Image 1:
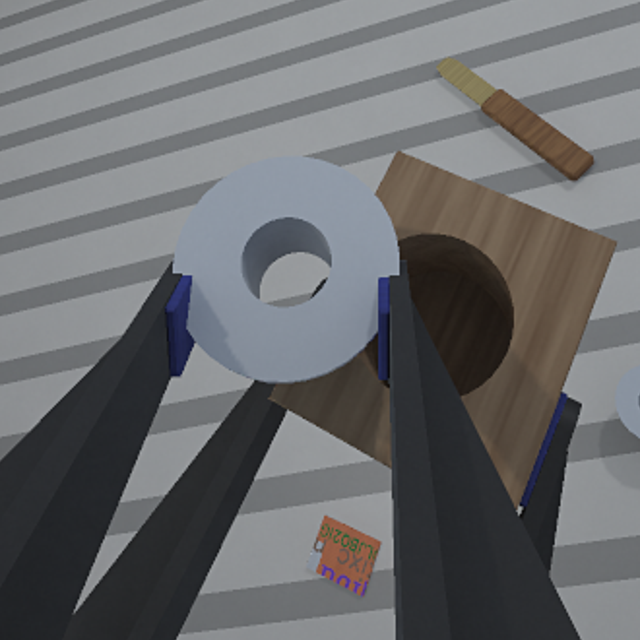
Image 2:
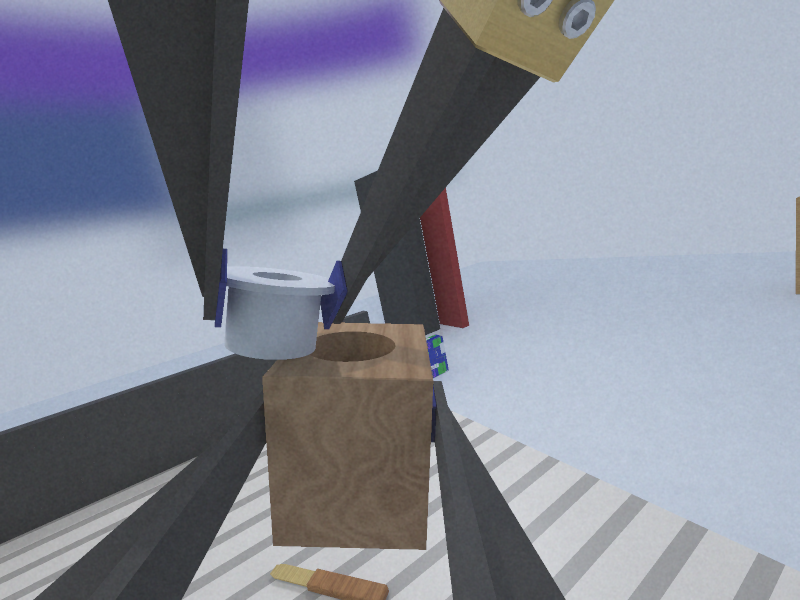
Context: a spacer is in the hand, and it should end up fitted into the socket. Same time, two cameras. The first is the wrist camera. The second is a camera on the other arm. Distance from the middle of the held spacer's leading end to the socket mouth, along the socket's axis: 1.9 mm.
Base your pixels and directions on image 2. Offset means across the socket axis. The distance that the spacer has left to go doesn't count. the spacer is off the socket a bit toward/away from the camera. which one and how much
toward, 1.2 mm

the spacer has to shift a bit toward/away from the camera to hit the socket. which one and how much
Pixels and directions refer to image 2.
away, 1.2 mm

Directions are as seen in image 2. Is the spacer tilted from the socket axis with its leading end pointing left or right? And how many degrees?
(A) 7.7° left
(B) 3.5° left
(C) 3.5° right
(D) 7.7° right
A

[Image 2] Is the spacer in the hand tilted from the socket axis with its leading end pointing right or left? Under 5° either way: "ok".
left

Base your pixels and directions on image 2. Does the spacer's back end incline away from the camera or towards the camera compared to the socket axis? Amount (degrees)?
1.4° away
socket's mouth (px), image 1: (430, 313)
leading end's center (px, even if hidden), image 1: (298, 290)
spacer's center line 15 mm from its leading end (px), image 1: (289, 269)
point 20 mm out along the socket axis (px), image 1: (421, 286)
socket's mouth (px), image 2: (350, 344)
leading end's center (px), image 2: (271, 344)
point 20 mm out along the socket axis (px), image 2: (349, 281)
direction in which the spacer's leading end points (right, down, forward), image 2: [-0.14, 0.98, 0.16]
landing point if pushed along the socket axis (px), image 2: (271, 350)
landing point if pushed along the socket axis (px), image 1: (300, 293)
